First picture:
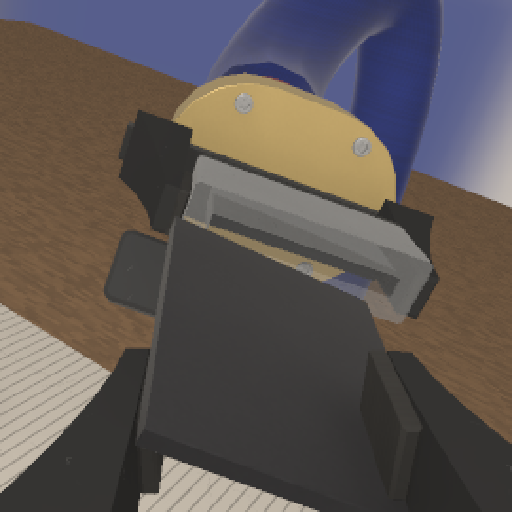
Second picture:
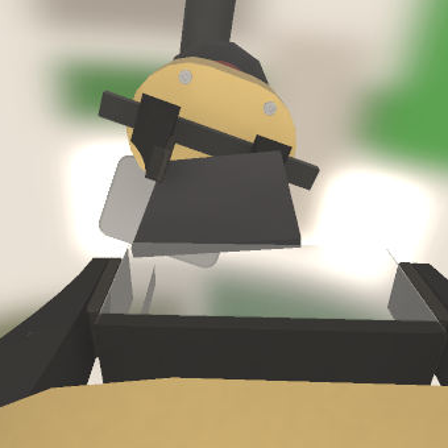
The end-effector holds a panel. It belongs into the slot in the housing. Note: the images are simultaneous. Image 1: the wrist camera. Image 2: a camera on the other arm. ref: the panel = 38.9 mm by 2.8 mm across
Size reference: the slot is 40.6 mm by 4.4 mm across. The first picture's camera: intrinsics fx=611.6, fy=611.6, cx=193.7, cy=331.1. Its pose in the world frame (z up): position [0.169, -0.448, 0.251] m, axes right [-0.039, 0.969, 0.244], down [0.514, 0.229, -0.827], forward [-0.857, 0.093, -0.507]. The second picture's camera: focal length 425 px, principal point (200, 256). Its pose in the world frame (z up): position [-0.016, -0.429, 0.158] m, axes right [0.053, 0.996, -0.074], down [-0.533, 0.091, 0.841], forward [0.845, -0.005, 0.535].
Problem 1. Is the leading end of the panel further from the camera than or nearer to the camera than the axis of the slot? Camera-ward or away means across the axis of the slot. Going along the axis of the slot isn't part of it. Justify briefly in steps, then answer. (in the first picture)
The first picture: leading end at (270, 265), slot at (304, 256)
The second picture: leading end at (214, 248), slot at (254, 276)
Let g be the gap along the axis, d the offset away from the first picture's camera, and s the offset to the right in the first picture
s ≈ -6.5 mm
In the first picture it looks -0.6 mm out along the axis: 0.39 g + 0.92 d + 0.06 s = -0.6
In the second picture it looks -8.3 mm across the axis (right is positive): 0.73 d + 0.68 s = -8.3
Solving: g = 12.0 mm, d = -5.3 mm
So: nearer
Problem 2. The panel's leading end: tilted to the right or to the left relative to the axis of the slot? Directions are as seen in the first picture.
right
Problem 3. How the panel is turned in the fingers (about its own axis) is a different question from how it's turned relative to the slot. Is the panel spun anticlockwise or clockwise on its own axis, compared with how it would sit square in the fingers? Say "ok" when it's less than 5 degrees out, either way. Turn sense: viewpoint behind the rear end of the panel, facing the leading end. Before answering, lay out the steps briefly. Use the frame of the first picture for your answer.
Across its leading end, its midline runs from (173, 222) to (361, 306)
Square in the fingers, that would run from (164, 264) to (378, 266)
So it's rolled about 25° clockwise
So: clockwise
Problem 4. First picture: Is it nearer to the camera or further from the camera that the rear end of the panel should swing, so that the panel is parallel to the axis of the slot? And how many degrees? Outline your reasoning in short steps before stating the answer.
If it were straight, the panel would be seen about 23° from end-on
It's seen about 27° from end-on
Its rear end leans 27 - 23 = 4° further from the camera, so its leading end points nearer to the camera
So: nearer, 4 degrees
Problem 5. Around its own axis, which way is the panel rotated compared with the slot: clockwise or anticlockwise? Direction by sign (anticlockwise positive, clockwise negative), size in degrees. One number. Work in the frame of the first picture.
-6
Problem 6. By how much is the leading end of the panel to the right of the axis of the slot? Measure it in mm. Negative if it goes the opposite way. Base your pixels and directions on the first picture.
-6.5
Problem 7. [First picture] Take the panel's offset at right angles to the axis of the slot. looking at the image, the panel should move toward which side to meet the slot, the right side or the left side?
the right side
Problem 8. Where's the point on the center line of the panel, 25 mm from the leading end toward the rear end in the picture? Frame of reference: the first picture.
(283, 342)
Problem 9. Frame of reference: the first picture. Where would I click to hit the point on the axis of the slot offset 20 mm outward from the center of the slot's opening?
(319, 299)
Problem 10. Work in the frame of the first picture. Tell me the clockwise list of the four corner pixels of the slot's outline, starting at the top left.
(213, 213), (400, 278), (390, 297), (205, 234)
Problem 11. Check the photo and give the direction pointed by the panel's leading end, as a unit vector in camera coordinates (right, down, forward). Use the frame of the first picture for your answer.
[0.03, -0.55, 0.84]
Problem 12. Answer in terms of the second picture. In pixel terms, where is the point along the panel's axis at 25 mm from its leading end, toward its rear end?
(218, 199)
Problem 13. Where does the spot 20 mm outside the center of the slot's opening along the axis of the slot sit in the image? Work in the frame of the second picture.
(249, 232)
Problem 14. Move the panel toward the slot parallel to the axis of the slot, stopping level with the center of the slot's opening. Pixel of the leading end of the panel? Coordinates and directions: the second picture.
(213, 275)
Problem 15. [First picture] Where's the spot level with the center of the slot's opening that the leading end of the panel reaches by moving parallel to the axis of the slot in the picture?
(265, 243)
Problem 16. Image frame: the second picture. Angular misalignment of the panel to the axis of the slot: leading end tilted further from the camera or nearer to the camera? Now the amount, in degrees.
further, 5 degrees
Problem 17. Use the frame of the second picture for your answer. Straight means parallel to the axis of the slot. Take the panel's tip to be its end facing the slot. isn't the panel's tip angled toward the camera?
no
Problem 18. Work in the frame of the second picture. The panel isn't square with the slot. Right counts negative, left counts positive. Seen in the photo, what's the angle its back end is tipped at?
-2°
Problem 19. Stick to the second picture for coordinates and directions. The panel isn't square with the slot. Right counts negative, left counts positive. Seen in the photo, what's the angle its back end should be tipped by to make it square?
2°
